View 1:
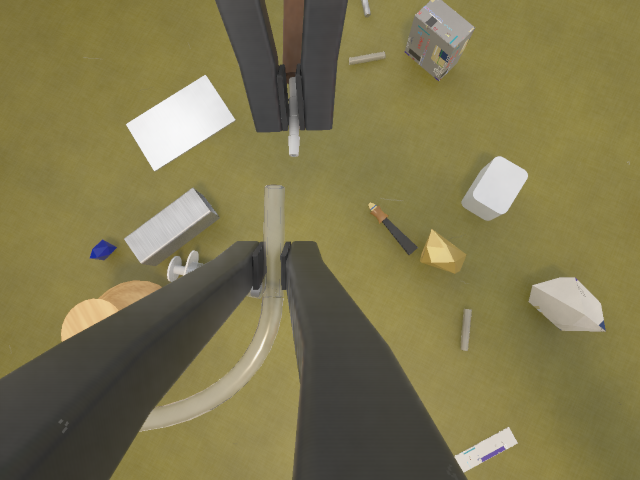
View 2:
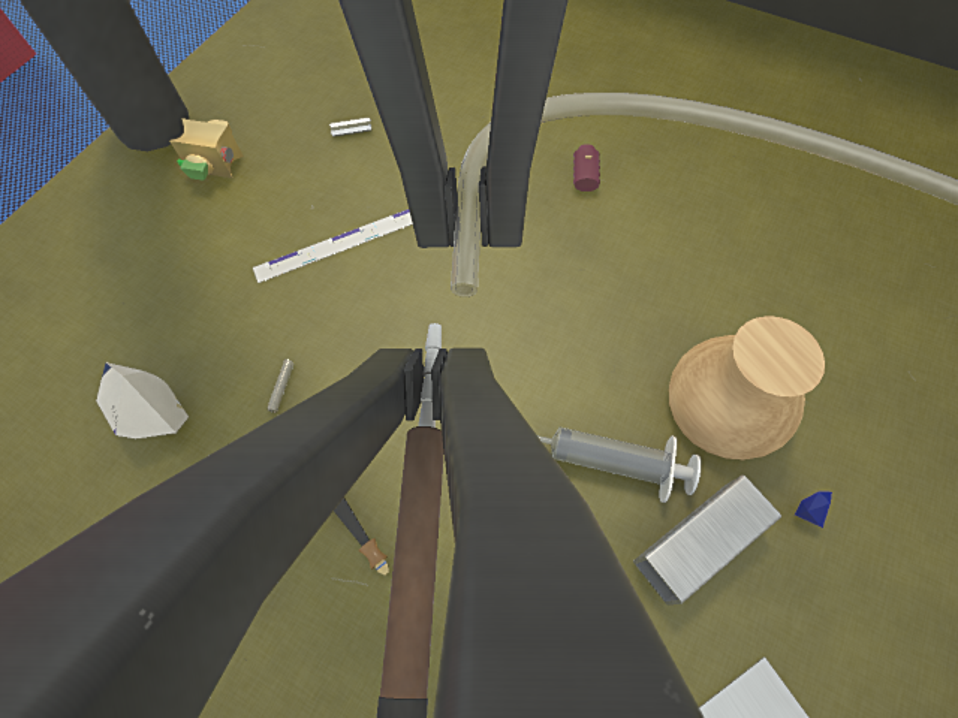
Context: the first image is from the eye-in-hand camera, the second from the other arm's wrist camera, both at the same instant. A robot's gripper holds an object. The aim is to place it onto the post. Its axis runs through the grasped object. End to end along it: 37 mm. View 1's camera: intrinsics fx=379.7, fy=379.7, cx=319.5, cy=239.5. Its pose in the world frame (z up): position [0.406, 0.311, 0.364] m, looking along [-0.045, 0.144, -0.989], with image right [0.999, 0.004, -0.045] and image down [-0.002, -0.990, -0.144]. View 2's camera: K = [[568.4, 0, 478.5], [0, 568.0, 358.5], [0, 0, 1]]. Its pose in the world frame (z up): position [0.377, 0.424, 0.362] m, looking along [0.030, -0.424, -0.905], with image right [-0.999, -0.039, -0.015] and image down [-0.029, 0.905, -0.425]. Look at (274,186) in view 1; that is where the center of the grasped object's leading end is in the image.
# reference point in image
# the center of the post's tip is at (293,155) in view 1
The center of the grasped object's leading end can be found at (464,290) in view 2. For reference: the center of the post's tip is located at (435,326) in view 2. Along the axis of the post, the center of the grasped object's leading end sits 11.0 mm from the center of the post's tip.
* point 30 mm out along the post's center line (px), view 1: (292,242)
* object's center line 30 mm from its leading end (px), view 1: (273,275)
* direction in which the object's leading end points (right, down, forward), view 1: [0.00, -0.99, 0.11]
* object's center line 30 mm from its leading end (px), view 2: (469,200)
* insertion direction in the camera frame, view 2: [-0.04, 0.89, -0.46]
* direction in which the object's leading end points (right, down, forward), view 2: [-0.04, 0.89, -0.46]
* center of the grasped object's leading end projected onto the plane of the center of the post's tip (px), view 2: (461,327)
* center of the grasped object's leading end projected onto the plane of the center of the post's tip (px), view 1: (275,155)
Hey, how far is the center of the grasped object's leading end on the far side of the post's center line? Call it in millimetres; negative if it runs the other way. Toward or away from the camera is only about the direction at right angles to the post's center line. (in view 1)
1.0
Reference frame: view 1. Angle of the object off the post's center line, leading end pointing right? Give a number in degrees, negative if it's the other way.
0
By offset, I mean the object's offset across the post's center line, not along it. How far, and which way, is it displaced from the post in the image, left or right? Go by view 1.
6.4 mm left
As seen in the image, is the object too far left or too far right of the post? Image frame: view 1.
Too far left
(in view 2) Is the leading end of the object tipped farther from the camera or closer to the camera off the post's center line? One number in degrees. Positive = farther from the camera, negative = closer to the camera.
0
